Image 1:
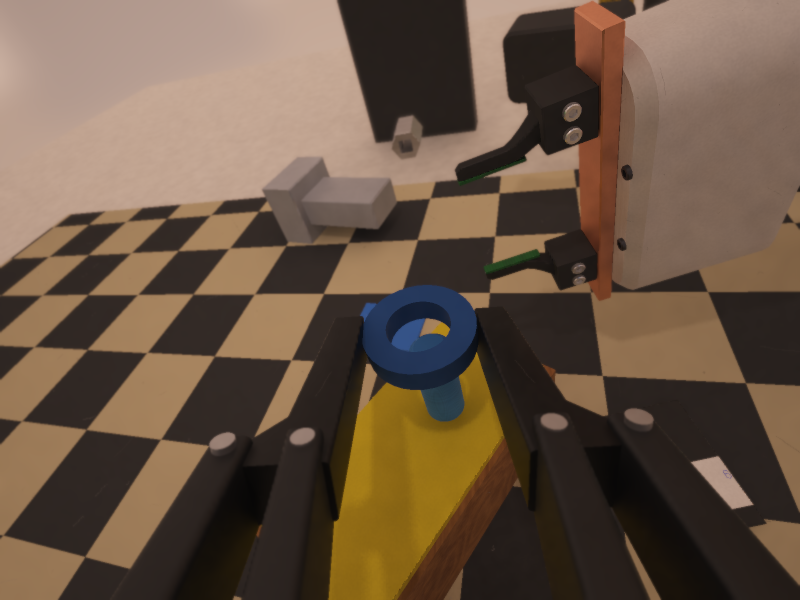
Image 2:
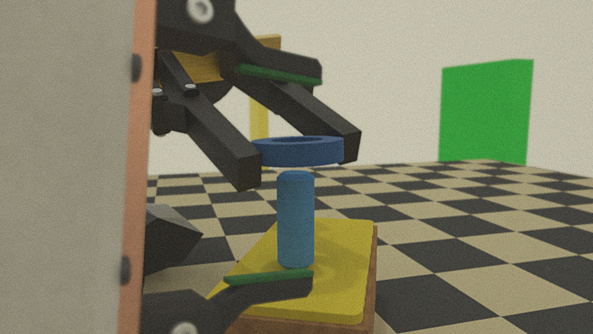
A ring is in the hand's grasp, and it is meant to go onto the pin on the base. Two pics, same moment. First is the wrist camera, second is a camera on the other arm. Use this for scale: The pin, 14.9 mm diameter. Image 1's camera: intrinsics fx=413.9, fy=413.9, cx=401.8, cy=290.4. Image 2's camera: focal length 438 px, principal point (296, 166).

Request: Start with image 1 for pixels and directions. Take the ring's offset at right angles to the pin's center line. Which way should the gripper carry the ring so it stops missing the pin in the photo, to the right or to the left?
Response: It should carry it to the right.
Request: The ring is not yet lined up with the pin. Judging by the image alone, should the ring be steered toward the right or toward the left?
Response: Toward the right
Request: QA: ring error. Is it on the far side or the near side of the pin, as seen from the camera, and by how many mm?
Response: Near side, 0.9 mm
